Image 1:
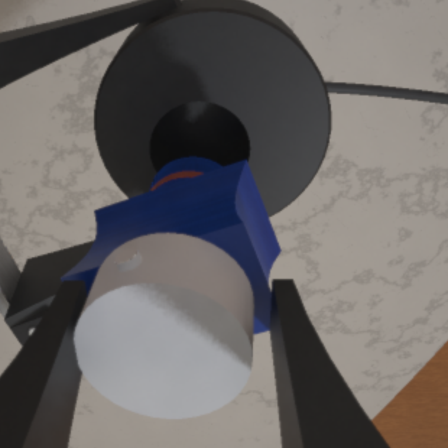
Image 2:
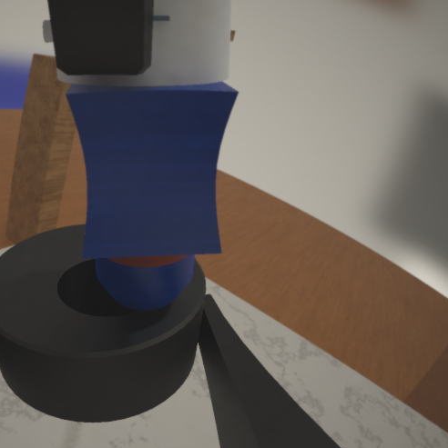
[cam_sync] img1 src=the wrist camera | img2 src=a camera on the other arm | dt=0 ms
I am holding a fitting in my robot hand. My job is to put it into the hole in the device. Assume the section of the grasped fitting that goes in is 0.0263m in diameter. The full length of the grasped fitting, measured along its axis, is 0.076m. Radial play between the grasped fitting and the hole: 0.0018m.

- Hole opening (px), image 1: (199, 149)
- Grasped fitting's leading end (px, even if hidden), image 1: (196, 188)
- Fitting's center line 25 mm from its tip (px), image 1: (187, 229)
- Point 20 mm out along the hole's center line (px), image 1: (198, 177)
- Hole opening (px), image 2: (107, 283)
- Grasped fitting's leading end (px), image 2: (144, 286)
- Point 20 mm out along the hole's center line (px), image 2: (105, 223)
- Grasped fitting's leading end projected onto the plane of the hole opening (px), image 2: (144, 293)
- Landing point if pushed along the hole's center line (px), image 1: (196, 185)
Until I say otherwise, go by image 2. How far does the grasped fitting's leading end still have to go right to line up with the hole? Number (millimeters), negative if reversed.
-10.6
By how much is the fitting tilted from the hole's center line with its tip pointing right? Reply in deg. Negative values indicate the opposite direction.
1
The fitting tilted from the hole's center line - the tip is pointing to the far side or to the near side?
Far side
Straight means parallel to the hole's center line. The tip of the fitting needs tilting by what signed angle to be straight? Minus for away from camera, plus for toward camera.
+4°
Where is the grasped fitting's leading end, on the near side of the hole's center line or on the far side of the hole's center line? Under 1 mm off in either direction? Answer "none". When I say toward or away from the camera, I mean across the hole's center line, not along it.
Near side
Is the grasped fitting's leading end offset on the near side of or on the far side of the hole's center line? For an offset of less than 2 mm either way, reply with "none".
Near side
